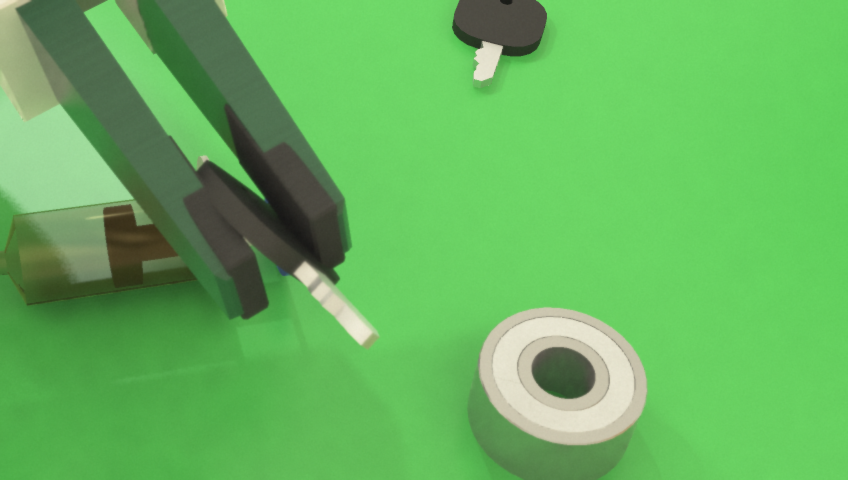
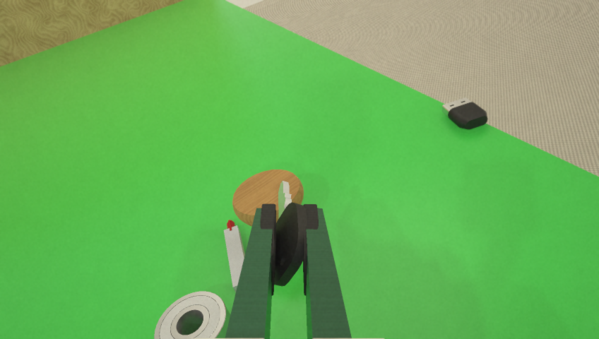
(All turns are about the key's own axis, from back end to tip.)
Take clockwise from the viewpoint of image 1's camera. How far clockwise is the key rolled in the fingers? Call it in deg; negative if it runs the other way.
-24
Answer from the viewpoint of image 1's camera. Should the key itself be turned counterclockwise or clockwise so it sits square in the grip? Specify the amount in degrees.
clockwise, 24°
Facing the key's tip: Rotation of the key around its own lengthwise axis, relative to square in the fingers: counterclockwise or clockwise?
counterclockwise
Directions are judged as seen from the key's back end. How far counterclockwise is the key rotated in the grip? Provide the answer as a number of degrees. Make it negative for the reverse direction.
-24
